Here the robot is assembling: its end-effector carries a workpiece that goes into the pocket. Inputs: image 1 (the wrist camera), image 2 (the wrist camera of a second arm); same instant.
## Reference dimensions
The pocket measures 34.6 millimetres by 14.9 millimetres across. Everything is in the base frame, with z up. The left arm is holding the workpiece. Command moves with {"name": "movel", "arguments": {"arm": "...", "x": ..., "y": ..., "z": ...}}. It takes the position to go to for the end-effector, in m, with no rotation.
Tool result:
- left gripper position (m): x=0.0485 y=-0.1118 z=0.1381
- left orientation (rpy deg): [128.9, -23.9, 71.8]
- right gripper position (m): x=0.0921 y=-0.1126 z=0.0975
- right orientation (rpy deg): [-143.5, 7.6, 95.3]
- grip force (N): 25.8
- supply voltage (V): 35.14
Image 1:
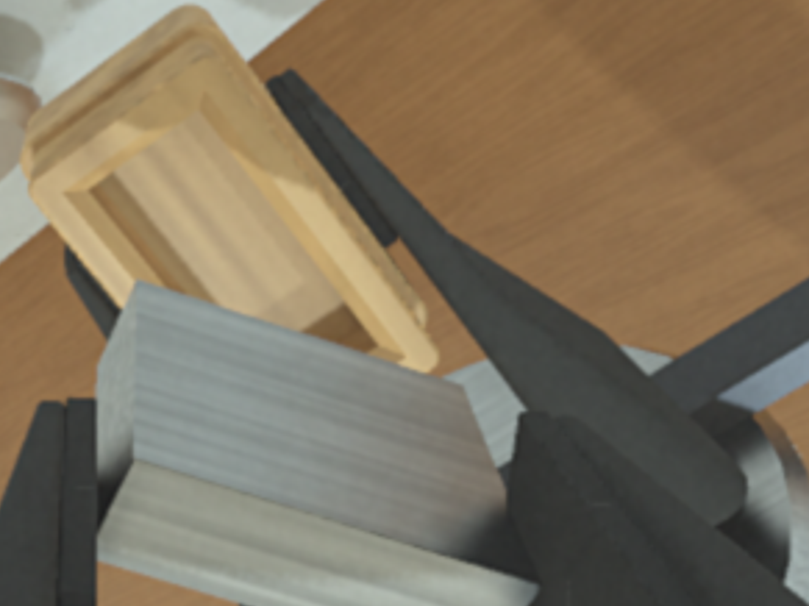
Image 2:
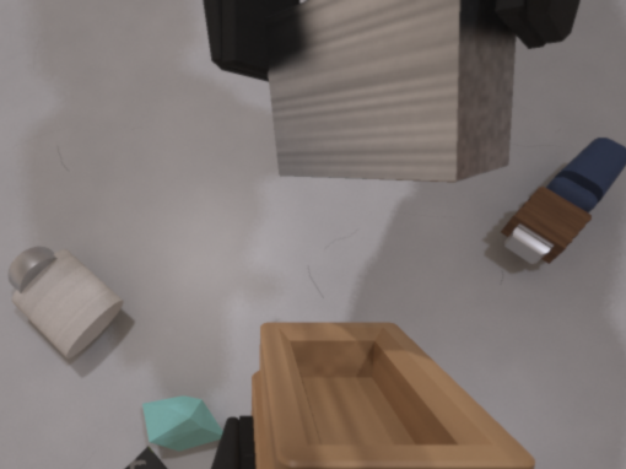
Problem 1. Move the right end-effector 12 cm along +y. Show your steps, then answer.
Now at x=0.0921 y=-0.1126 z=0.0975
Move by x=0.0000 y=0.1200 z=0.0000
x: 0.0921 + 0.0000 = 0.0921
y: -0.1126 + 0.1200 = 0.0074
z: 0.0975 + 0.0000 = 0.0975
=> {"name": "movel", "arguments": {"arm": "right", "x": 0.0921, "y": 0.0074, "z": 0.0975}}
